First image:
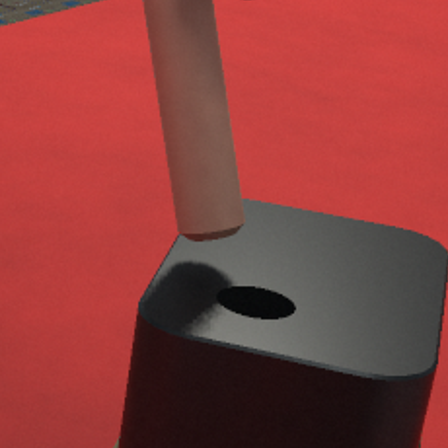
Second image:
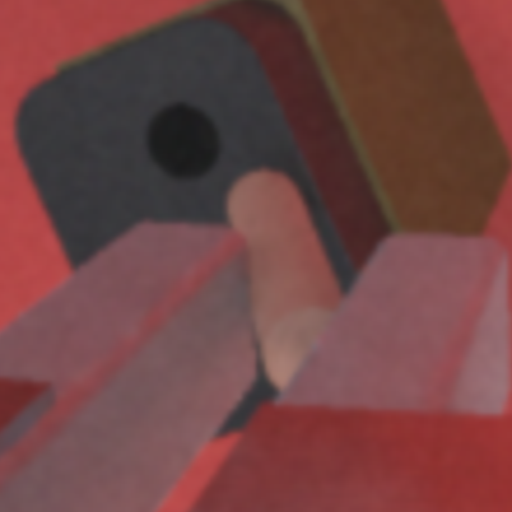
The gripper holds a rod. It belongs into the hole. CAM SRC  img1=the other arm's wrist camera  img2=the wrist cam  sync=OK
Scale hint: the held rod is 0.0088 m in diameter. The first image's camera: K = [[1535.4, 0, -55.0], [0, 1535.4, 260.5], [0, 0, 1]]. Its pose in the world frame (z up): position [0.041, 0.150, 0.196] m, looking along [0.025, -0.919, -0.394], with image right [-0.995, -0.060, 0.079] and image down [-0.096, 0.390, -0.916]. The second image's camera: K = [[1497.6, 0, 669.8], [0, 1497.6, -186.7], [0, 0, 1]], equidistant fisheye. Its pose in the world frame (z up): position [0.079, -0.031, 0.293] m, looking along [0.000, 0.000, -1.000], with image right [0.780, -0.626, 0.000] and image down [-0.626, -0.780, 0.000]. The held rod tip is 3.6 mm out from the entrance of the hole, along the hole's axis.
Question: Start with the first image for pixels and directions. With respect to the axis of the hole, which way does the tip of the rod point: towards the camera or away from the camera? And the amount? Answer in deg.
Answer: Towards, 10.1 degrees
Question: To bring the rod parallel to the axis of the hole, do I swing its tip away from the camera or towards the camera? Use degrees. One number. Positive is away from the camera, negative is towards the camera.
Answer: +10.1
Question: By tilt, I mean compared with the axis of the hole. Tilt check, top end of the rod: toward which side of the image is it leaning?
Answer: Left
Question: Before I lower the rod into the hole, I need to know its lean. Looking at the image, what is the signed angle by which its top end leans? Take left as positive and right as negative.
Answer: 17.2°
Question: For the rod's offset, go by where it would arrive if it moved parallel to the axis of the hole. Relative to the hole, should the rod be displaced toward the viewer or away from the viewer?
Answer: Toward the viewer
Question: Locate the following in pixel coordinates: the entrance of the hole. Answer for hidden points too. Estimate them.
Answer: [255, 302]
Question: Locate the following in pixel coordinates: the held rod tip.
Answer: [212, 235]
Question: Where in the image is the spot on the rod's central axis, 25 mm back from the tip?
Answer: [184, 45]
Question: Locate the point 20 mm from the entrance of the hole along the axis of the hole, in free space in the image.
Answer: [282, 150]
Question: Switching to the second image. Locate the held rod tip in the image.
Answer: [263, 203]
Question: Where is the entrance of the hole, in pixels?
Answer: [183, 141]
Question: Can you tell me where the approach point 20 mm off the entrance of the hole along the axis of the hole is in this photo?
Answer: [127, 179]
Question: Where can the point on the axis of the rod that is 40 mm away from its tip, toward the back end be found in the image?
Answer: [298, 310]
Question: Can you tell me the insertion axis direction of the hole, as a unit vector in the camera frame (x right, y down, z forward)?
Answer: [0.00, 0.00, 1.00]
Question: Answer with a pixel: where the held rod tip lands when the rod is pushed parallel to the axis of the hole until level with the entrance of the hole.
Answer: [271, 196]
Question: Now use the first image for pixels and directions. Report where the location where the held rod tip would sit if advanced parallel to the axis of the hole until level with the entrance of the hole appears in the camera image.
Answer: [208, 261]
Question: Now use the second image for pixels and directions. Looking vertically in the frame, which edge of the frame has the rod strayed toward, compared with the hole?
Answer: The bottom edge
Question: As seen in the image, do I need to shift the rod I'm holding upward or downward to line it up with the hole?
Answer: upward
